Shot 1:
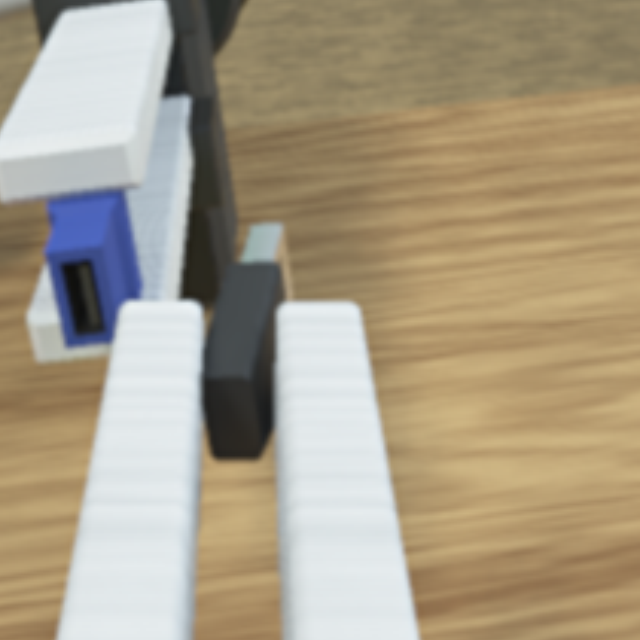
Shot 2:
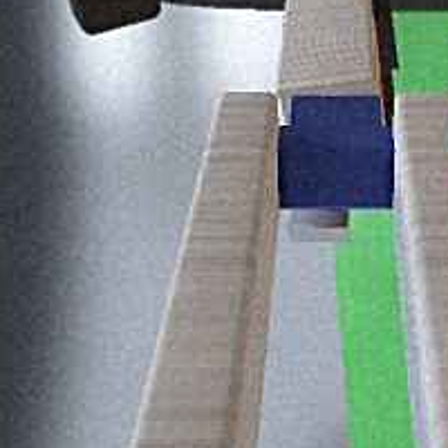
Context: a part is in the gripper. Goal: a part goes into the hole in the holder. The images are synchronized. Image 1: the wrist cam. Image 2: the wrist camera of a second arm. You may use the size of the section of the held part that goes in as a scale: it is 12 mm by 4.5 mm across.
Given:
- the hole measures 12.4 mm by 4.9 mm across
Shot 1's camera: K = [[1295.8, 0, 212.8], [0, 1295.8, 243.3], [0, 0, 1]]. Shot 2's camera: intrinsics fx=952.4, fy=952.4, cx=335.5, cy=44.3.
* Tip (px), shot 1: (272, 260)
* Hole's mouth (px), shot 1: (83, 298)
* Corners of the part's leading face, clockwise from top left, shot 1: (251, 224), (283, 222), (293, 295), (262, 297)
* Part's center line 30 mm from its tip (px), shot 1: (240, 382)
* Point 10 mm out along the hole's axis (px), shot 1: (75, 330)
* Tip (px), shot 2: (318, 234)
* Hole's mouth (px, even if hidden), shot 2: (336, 115)
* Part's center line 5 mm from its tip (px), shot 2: (320, 217)
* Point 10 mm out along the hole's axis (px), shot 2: (336, 91)
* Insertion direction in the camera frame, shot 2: [0.00, 0.40, -0.92]
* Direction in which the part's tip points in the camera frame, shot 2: [-0.07, 0.54, -0.84]
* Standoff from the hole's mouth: 3 mm
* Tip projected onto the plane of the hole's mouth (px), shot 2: (317, 243)
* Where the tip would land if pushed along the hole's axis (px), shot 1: (272, 252)
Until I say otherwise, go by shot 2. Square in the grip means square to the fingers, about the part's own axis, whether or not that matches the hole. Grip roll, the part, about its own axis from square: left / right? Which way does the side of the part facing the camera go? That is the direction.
Right
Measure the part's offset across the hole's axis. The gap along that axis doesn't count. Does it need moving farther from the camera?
No.
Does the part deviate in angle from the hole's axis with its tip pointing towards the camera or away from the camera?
Away
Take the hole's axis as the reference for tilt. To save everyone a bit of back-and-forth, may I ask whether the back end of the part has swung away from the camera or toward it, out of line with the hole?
Toward
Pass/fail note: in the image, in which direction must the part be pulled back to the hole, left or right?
Right
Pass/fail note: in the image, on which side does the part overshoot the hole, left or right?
Left
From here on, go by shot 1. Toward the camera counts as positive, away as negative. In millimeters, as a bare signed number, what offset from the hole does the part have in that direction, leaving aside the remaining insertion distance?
11
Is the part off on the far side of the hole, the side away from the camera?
No
